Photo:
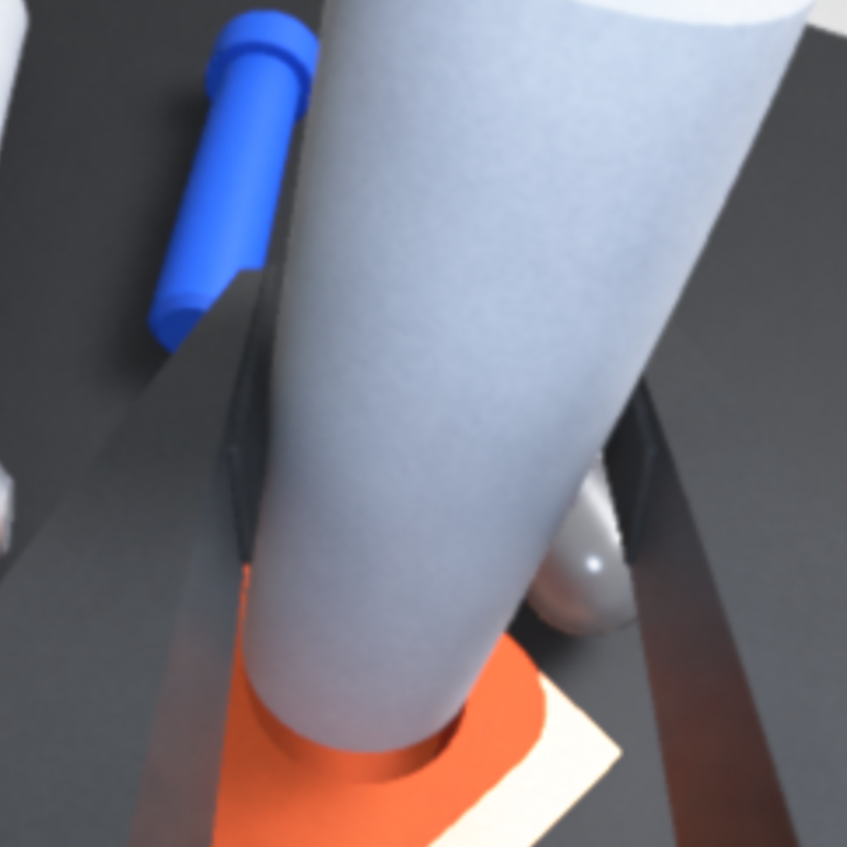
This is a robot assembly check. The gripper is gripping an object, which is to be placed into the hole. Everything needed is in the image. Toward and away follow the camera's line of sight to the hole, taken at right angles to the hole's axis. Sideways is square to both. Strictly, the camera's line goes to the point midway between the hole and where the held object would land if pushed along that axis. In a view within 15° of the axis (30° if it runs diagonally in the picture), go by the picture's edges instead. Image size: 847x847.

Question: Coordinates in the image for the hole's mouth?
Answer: (357, 677)
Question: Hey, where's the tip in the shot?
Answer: (360, 642)
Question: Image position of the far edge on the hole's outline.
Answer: (403, 592)
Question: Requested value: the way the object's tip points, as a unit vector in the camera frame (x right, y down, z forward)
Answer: [-0.19, 0.71, 0.68]
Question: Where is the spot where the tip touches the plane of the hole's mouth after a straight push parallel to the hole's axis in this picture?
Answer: (346, 669)
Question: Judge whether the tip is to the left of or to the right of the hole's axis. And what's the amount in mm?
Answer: 2 mm left
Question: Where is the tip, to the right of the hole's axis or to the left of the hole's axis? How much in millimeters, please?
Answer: 2 mm left
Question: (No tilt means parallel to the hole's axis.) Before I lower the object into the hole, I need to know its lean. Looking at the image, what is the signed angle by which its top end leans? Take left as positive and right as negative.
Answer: 4°
